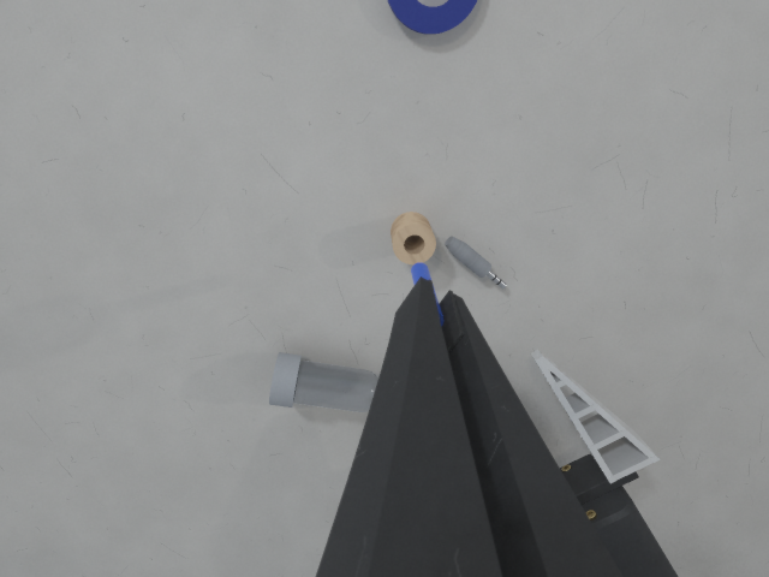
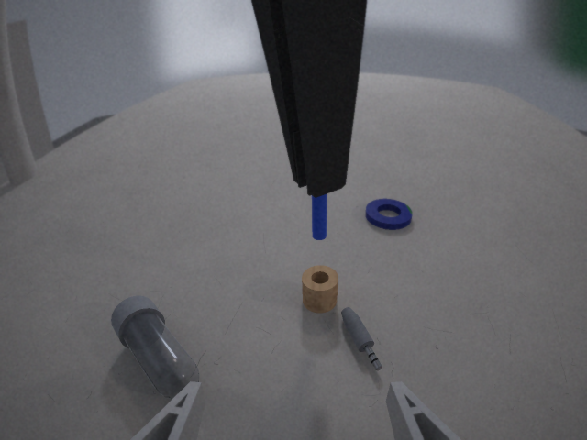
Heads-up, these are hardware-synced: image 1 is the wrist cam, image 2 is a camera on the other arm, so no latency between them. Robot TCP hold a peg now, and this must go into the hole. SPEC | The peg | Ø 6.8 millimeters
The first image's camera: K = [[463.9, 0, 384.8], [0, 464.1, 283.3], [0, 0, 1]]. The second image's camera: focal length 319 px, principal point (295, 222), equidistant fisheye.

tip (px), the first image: (419, 270)
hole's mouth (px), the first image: (414, 244)
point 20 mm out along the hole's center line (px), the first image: (419, 262)
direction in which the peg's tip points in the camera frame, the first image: [-0.04, -0.44, 0.90]
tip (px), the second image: (319, 235)
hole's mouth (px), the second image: (320, 277)
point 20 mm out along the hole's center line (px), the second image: (320, 247)
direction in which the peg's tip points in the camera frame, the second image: [0.04, 0.83, 0.56]
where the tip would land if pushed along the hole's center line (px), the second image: (319, 277)
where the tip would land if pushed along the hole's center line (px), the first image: (413, 245)
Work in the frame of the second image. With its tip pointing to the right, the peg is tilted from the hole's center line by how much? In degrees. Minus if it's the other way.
0
